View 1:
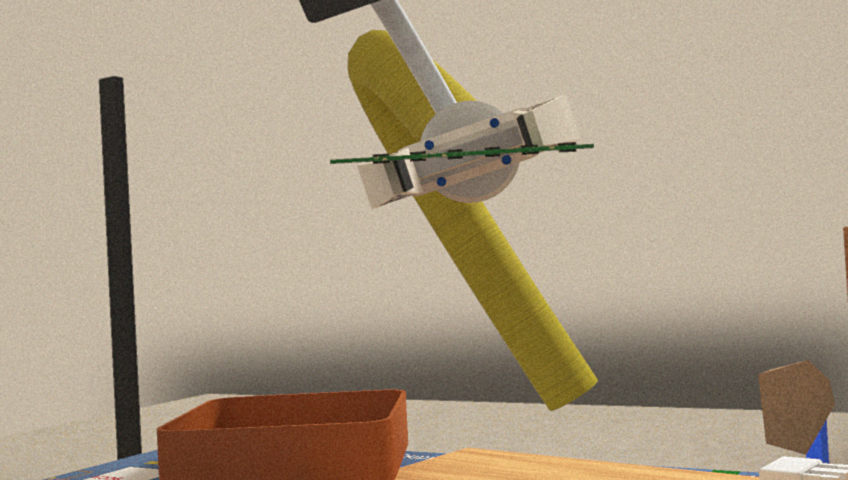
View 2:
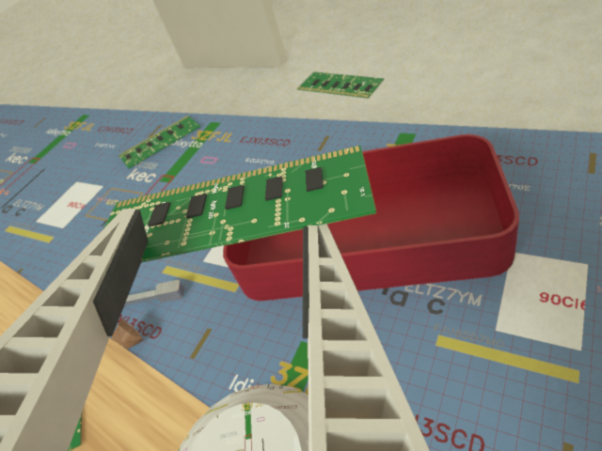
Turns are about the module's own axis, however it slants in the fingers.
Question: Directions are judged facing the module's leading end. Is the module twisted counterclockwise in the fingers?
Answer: no

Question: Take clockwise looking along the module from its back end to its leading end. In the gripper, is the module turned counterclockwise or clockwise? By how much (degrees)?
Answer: counterclockwise, 15 deg

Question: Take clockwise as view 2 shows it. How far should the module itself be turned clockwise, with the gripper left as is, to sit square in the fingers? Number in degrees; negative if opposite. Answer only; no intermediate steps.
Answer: 15

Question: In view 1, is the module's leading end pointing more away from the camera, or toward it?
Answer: toward

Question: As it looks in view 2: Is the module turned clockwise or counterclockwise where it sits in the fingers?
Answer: counterclockwise
